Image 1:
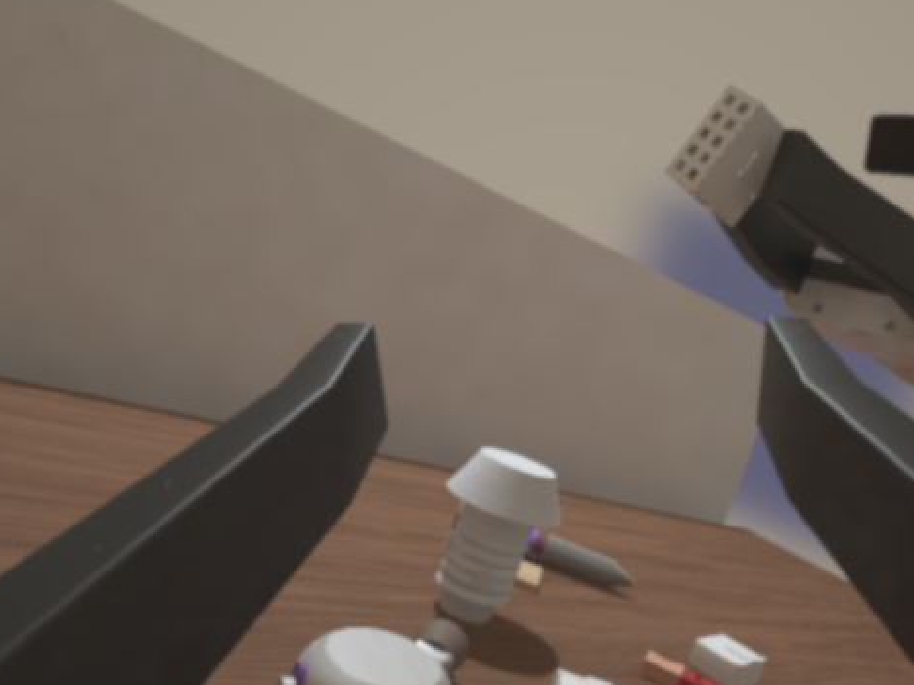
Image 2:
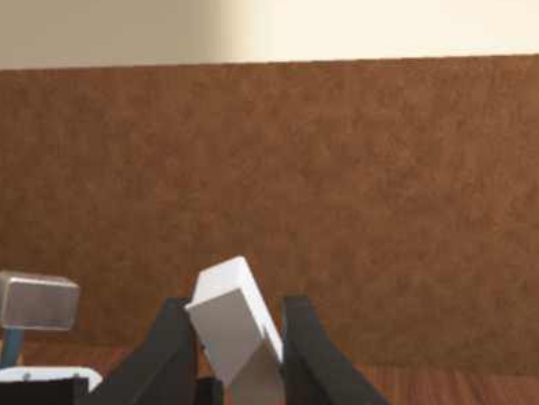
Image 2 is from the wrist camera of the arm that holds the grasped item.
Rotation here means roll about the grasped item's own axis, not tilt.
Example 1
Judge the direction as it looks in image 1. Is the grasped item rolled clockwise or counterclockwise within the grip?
Clockwise
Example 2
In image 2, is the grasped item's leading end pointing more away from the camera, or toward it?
Away
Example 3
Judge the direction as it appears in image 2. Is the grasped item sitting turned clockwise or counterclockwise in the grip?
Counterclockwise
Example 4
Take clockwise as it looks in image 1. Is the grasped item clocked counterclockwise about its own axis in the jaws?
No
